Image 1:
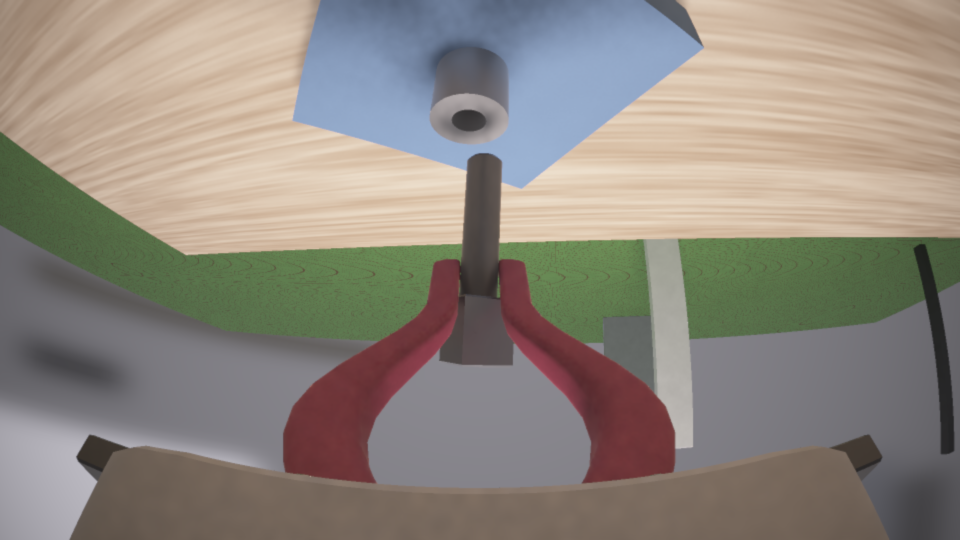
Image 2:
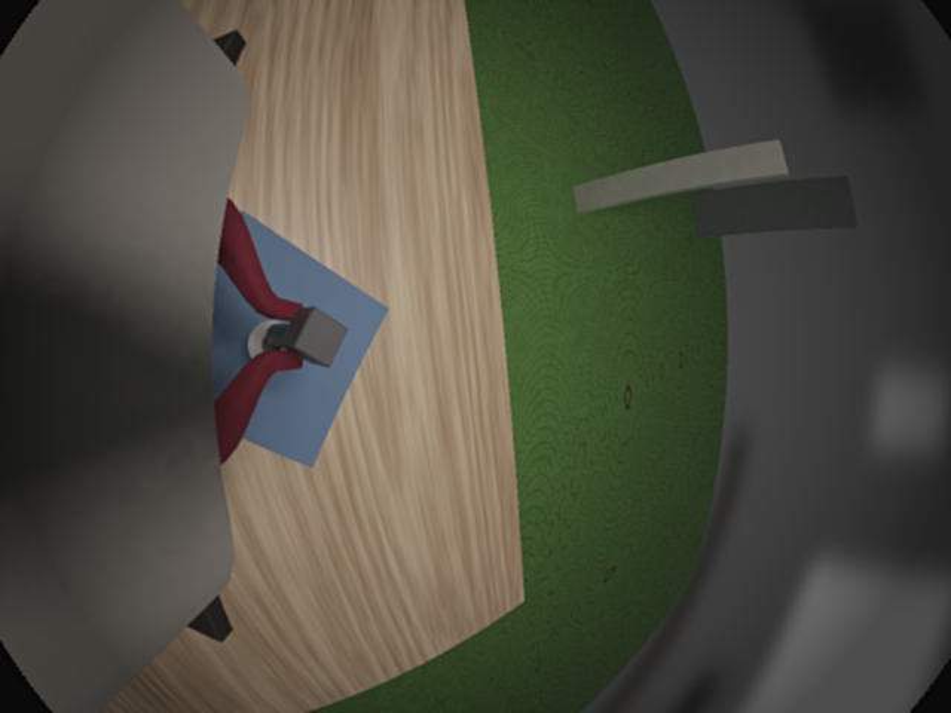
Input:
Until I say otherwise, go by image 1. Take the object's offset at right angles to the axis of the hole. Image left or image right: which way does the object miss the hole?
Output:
Image right
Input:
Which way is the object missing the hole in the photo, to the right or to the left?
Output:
It's missing it to the right.
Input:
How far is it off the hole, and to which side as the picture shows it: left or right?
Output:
4.9 mm to the right
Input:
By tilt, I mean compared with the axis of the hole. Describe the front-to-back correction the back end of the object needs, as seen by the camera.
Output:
Leaning toward the camera
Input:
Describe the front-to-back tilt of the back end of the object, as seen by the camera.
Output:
Leaning away from the camera
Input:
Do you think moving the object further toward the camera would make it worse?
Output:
No
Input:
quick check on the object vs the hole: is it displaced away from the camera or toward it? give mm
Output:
away from the camera, 0.8 mm
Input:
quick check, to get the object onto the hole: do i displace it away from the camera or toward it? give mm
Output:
toward the camera, 0.8 mm
